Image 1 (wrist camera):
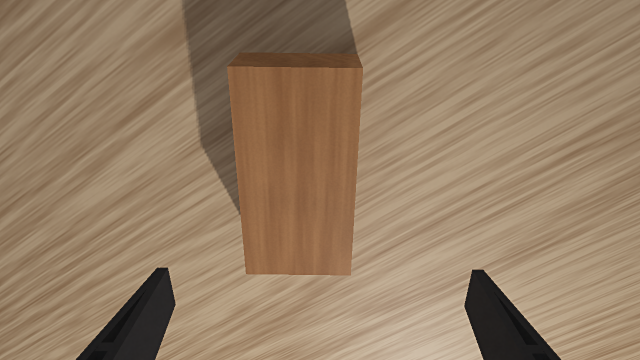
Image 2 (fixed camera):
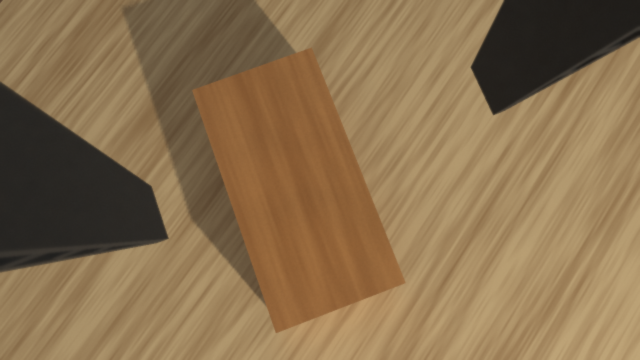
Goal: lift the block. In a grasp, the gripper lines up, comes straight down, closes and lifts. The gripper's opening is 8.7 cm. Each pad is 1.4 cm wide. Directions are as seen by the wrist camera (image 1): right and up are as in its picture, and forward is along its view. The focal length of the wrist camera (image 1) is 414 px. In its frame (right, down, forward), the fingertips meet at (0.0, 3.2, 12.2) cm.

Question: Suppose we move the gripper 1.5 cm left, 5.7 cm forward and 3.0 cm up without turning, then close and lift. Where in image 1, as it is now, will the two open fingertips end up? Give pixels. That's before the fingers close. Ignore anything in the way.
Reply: (185, 183) and (386, 184)

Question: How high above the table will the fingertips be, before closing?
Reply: 1.5 cm

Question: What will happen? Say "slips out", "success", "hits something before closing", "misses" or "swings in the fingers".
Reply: success

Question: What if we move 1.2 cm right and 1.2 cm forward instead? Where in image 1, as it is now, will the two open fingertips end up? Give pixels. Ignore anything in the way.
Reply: (224, 276) and (492, 278)
